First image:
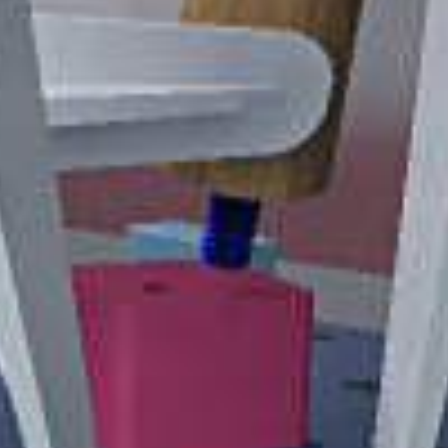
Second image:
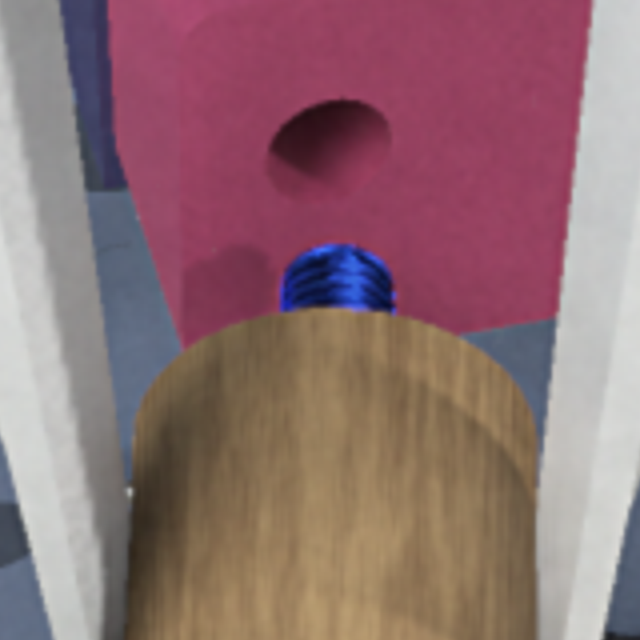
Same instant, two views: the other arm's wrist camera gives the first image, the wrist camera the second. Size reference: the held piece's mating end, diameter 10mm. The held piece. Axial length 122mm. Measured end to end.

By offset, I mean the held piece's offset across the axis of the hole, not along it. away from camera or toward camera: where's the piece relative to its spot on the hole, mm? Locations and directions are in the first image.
away from camera, 4 mm

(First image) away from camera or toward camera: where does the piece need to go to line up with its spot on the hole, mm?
toward camera, 4 mm

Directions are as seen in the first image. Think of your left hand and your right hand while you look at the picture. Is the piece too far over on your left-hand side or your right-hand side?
It's too far over on the right-hand side.

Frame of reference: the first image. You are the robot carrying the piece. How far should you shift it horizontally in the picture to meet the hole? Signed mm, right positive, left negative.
-9 mm

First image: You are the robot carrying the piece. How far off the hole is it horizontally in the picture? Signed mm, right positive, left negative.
+9 mm

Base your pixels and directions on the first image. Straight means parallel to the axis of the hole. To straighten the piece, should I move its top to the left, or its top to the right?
Top to the left

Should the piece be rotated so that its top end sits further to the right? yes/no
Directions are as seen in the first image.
no

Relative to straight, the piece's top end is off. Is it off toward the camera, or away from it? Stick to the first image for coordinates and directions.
toward

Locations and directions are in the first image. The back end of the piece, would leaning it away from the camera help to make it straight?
Yes

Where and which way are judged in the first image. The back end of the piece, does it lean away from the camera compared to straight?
No
